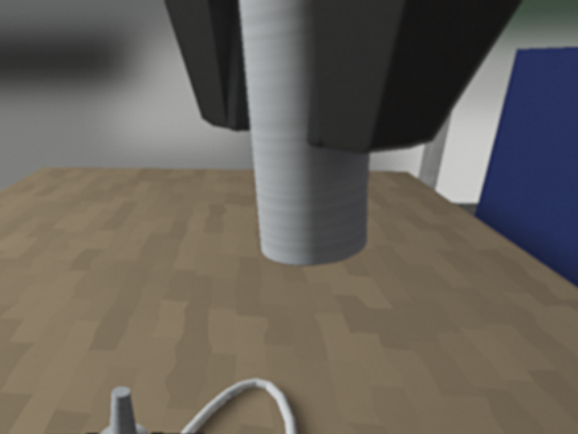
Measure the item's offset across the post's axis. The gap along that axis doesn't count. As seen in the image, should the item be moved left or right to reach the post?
Left

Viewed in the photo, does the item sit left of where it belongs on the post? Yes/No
No

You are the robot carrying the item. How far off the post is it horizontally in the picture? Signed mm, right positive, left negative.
+27.6 mm

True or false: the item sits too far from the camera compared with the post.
False

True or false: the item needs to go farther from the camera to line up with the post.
True

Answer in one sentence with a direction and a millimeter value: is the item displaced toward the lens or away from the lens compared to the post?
It is displaced 1.1 mm toward the lens.

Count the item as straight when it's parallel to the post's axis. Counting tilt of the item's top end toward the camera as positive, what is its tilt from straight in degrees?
3°

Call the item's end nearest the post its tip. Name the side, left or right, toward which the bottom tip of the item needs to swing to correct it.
left
